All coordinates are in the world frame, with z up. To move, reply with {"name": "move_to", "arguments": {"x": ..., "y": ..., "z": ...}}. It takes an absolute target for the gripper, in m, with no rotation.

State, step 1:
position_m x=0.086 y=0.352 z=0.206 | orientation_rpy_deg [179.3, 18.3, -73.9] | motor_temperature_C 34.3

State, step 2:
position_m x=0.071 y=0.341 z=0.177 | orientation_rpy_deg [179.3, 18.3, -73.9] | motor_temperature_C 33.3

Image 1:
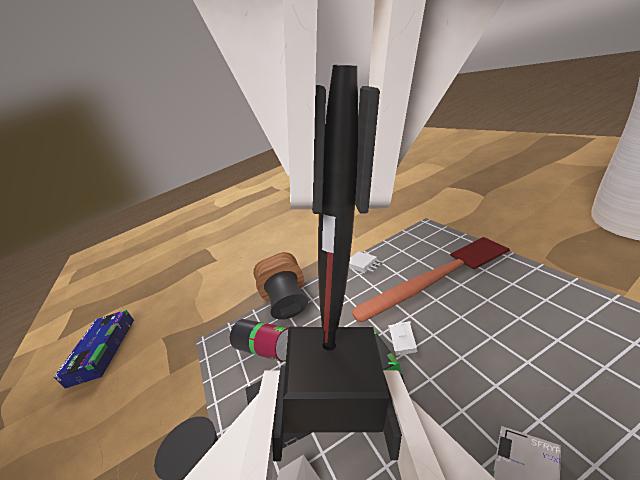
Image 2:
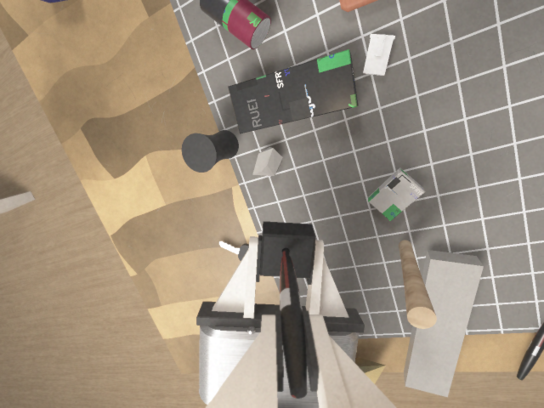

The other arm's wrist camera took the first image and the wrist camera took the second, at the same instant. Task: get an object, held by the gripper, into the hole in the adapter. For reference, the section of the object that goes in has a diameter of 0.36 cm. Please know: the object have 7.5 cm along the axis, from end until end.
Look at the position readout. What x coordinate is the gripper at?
0.071 m
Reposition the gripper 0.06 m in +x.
{"name": "move_to", "arguments": {"x": 0.131, "y": 0.341, "z": 0.177}}
